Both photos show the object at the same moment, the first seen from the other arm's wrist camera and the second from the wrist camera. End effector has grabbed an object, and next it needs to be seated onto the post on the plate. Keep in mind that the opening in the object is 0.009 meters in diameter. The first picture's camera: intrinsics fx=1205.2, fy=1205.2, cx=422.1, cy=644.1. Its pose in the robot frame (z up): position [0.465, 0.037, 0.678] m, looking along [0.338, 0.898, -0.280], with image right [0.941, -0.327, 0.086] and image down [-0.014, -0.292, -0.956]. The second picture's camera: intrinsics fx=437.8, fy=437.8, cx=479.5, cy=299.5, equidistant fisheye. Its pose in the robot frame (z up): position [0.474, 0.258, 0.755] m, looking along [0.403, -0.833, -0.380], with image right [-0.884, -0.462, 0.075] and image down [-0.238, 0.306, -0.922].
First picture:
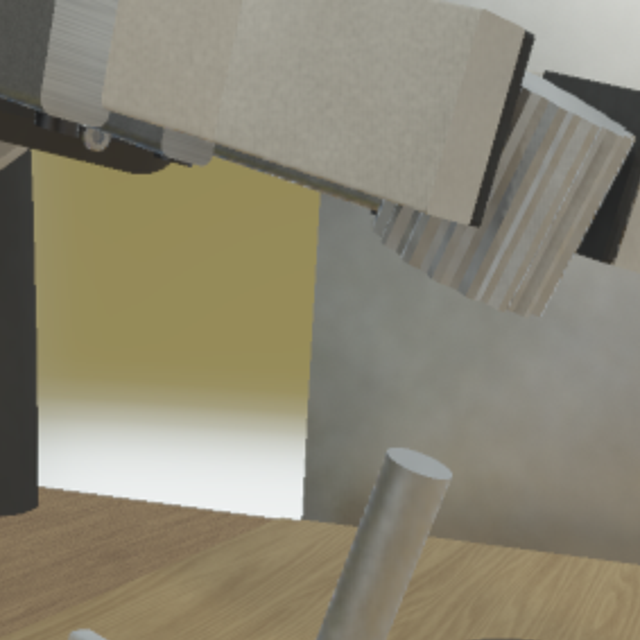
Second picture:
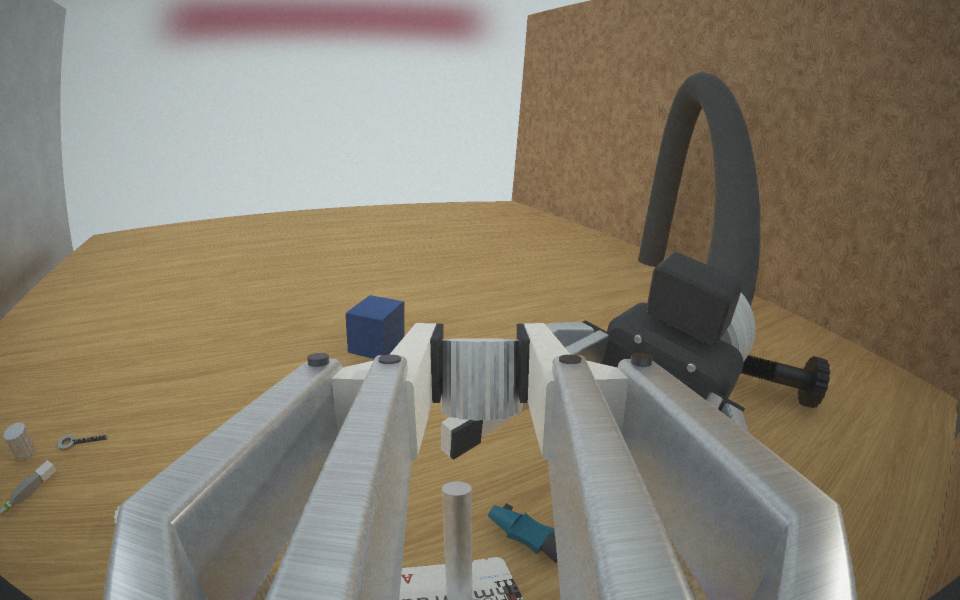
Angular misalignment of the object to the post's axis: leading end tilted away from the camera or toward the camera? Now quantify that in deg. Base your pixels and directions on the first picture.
away, 5°
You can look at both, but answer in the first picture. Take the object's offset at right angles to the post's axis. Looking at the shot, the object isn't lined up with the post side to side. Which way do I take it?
Right
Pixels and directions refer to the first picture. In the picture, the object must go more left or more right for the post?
More right
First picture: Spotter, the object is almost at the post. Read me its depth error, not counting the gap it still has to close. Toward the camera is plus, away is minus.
+5.5 mm
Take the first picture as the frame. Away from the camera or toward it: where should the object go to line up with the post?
Away from it
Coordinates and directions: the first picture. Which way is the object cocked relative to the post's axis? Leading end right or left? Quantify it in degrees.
left, 5°
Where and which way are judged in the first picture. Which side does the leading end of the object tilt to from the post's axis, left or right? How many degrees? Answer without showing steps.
left, 5°
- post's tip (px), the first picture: (419, 463)
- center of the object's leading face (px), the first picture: (458, 267)
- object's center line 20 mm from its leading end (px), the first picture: (544, 90)
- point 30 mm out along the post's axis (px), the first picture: (513, 225)
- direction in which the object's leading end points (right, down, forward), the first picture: [-0.43, 0.77, 0.48]
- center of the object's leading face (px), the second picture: (479, 411)
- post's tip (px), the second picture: (456, 488)
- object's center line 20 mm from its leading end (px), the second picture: (480, 340)
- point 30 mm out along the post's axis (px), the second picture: (455, 392)
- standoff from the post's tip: 24.2 mm
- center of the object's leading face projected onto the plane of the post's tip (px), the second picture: (479, 487)
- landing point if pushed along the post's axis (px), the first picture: (384, 463)
